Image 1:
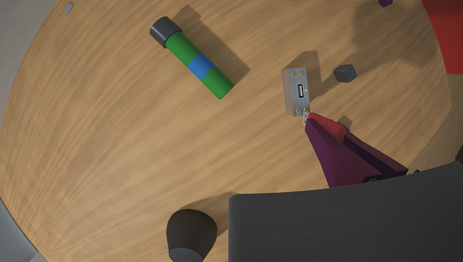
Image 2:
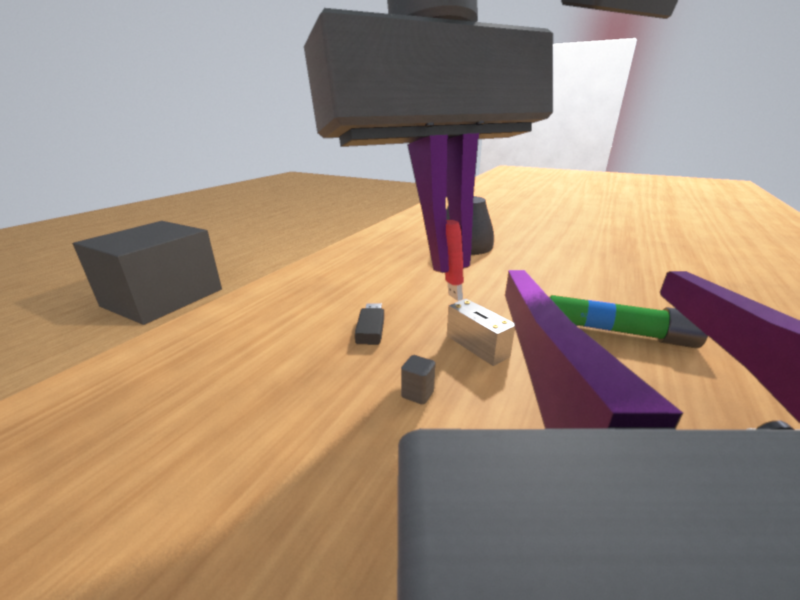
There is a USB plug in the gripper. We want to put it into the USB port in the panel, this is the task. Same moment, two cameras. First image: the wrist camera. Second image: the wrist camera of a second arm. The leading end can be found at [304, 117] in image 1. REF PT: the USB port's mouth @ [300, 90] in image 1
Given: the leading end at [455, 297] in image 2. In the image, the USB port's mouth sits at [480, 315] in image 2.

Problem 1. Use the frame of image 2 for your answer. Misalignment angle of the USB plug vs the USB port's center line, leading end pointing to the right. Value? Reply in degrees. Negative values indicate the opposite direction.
7

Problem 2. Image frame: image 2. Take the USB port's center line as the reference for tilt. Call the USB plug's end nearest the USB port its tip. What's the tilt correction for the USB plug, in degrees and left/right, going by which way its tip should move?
7° left

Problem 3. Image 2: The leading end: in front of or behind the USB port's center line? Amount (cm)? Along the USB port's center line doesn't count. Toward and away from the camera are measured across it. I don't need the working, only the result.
1.61 cm behind

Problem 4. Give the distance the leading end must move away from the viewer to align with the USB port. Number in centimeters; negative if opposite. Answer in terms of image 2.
-1.61

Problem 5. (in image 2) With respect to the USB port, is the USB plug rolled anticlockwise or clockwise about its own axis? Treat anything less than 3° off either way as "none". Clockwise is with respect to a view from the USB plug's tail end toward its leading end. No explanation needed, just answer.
clockwise

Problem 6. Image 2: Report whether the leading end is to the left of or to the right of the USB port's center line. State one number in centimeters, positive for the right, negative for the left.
-1.75
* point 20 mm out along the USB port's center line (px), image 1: [309, 91]
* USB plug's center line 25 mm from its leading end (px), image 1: [319, 124]
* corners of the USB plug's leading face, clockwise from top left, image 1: [303, 110], [307, 110], [306, 123], [301, 123]
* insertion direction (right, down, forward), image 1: [0.00, -0.25, 0.97]
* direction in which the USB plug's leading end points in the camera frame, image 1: [-0.11, -0.30, 0.95]
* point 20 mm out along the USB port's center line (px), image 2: [483, 287]
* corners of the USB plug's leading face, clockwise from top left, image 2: [448, 295], [453, 293], [463, 299], [457, 301]
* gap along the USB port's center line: 0.34 cm
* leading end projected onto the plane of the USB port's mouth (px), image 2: [455, 301]
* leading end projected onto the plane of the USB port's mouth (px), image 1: [303, 116]
